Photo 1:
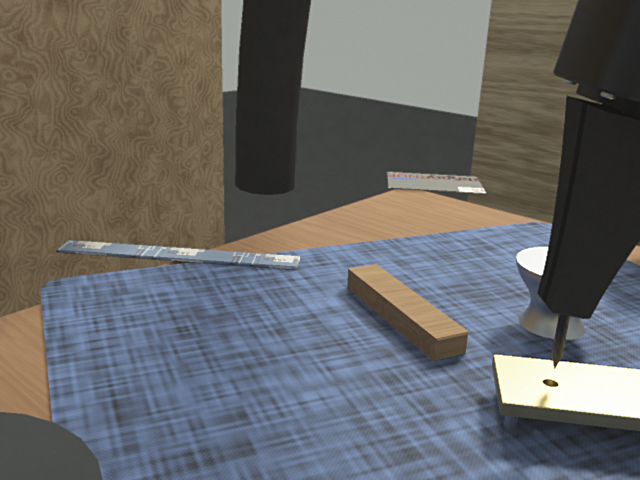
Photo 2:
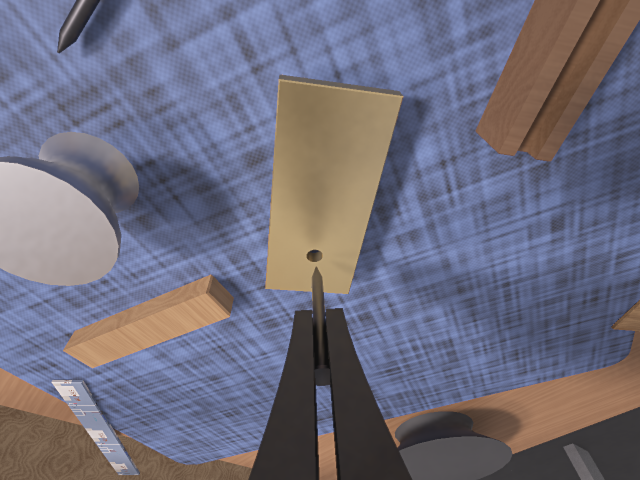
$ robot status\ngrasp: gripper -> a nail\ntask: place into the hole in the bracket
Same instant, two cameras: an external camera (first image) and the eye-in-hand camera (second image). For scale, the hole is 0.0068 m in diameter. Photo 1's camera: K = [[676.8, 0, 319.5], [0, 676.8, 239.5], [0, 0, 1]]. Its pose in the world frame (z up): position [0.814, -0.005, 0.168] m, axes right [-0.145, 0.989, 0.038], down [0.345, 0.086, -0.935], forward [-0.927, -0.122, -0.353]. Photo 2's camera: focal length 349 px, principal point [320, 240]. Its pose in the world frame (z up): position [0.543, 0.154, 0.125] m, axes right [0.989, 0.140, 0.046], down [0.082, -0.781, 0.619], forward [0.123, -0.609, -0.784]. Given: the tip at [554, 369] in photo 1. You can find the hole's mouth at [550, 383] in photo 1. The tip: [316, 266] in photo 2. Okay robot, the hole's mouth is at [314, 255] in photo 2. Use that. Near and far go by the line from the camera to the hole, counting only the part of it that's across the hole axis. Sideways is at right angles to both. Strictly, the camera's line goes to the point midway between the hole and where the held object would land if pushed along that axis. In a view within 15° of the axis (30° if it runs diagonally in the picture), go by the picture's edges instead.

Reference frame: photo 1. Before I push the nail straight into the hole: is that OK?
Yes. It's lined up and straight, so guide it straight in.
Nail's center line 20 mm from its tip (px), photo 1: [562, 325]
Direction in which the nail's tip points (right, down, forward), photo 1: [-0.04, 0.93, 0.35]
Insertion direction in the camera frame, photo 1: [-0.04, 0.93, 0.35]
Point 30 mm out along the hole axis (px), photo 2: [317, 313]
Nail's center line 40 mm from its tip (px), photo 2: [321, 355]
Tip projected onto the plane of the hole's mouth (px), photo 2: [315, 255]
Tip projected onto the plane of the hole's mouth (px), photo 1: [551, 383]
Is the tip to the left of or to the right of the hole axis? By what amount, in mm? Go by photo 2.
Right, 0.5 mm
